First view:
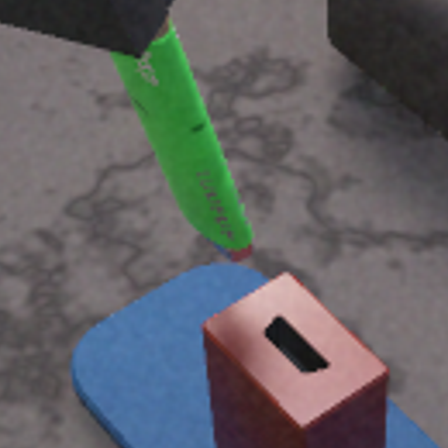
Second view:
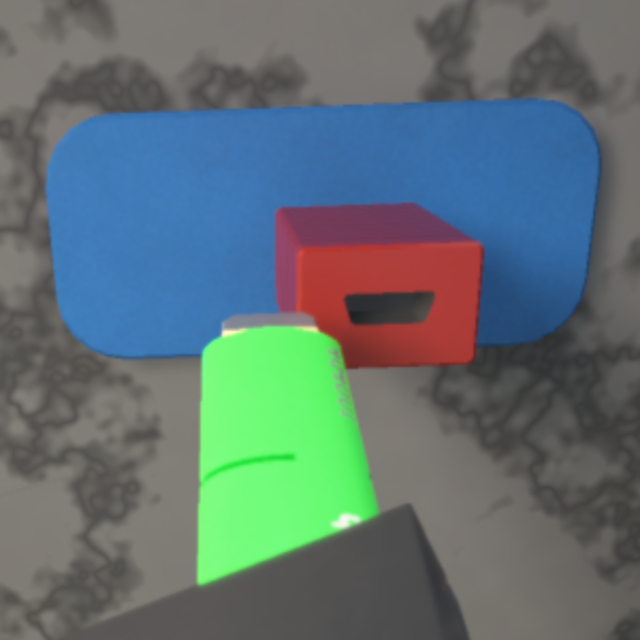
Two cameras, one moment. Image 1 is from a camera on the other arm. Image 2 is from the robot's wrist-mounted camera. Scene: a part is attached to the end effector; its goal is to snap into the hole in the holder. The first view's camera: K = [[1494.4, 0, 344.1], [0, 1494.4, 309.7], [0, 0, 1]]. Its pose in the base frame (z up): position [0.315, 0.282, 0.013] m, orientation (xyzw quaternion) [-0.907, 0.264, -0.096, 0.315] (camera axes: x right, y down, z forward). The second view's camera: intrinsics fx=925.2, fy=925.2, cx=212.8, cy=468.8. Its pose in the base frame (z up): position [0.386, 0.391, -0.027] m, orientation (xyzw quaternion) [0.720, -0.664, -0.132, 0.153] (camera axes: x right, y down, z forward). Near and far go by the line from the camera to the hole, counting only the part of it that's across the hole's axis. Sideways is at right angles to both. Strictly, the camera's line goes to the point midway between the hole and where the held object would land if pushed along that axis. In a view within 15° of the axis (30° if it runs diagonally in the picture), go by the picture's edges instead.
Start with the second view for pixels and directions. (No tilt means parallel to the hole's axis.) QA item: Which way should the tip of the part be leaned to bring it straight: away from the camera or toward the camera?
The tip should be leaned 10° away from the camera.

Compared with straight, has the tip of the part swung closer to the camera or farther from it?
closer

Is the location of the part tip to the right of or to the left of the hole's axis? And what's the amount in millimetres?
11.2 mm left

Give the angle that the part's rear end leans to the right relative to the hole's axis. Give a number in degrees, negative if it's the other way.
-7

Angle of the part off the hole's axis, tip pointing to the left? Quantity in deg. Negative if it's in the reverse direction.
-7

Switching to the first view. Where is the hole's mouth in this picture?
[294, 346]

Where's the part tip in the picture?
[225, 243]

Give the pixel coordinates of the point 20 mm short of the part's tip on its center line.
[180, 135]

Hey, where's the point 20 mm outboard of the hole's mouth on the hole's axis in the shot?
[290, 228]

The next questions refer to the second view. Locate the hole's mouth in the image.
[389, 308]

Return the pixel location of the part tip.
[268, 323]

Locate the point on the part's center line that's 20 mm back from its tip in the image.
[280, 436]

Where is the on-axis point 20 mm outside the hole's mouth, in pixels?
[433, 365]

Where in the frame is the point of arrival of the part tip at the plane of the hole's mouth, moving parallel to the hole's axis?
[264, 309]

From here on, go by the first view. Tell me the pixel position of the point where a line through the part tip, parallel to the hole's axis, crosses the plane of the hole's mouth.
[228, 276]

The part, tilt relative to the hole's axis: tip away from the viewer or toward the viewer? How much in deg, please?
6° away
